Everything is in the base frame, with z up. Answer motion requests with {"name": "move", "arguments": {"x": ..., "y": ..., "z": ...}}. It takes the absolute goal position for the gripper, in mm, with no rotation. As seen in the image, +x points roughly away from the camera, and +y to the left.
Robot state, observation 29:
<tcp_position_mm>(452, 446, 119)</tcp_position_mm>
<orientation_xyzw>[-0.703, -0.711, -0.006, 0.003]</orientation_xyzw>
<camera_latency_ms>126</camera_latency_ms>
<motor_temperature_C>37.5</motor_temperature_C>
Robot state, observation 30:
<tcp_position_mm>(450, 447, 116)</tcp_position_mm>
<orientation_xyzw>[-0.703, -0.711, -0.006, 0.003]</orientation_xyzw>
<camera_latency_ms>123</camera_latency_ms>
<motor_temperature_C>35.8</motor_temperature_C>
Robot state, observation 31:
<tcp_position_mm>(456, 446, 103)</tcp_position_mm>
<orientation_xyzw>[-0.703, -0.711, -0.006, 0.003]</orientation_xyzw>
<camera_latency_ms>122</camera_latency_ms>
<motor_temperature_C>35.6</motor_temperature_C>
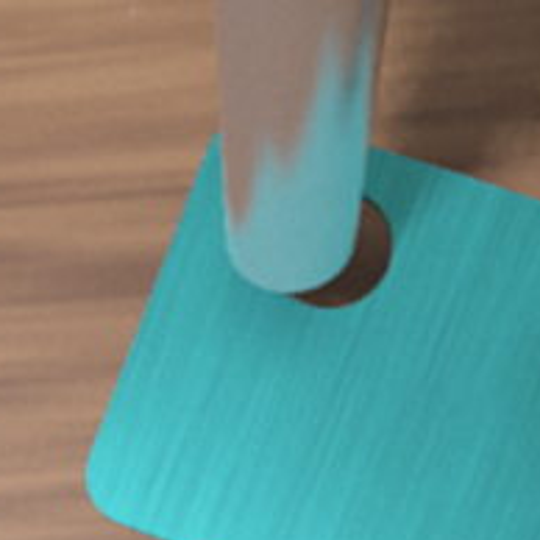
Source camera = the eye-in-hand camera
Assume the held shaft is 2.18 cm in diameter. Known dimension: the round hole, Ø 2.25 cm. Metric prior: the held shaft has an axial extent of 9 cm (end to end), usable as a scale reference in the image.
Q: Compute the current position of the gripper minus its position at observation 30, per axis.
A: (6, -1, -13)
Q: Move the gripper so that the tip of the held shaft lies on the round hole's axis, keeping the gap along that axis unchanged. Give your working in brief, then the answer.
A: Now at (456, 446, 103)
Move by (3, -8, 0)
x: 456 + 3 = 459
y: 446 - 8 = 438
z: 103 + 0 = 103
So: {"name": "move", "arguments": {"x": 459, "y": 438, "z": 103}}
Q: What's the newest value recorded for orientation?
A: [-0.703, -0.711, -0.006, 0.003]
